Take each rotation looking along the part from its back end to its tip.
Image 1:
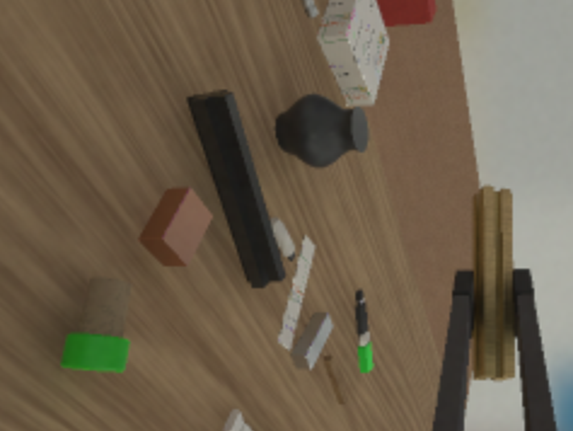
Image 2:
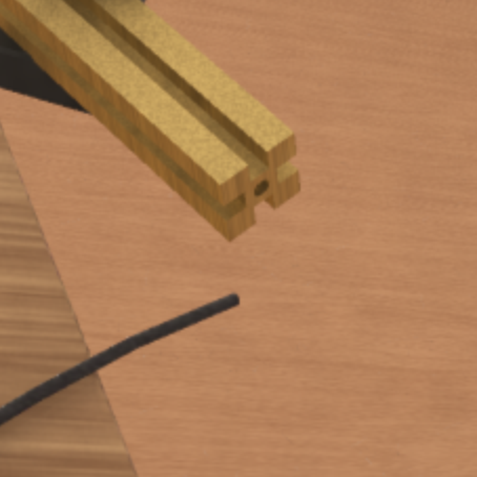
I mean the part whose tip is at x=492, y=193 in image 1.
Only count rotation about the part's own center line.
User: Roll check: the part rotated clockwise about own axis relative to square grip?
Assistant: yes
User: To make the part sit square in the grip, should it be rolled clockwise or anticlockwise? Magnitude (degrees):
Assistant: 24 degrees anticlockwise
